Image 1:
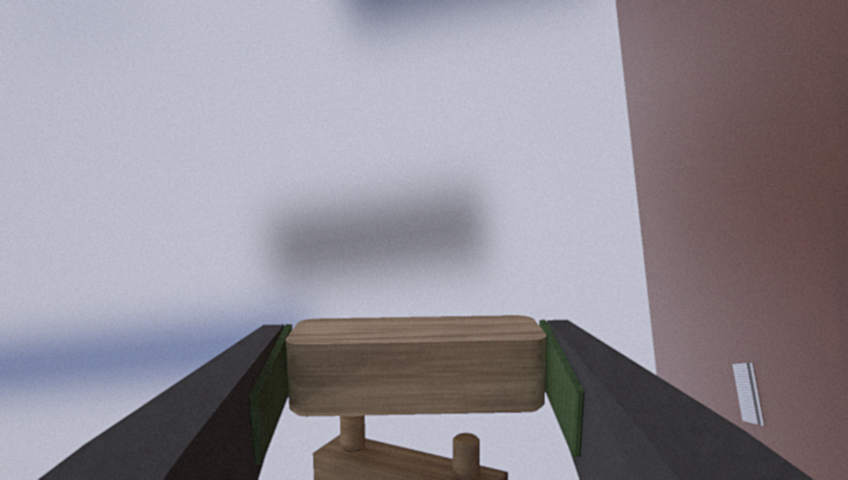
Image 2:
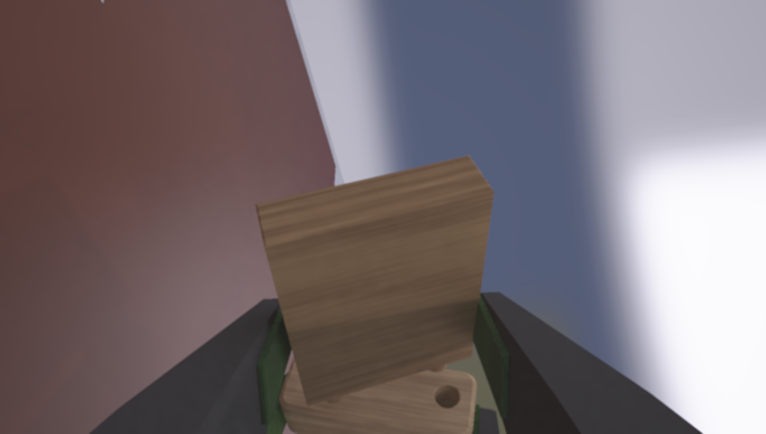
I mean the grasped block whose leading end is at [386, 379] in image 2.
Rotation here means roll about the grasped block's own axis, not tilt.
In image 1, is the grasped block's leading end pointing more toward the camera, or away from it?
Toward
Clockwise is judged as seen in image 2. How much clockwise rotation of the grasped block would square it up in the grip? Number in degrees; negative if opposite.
15.8
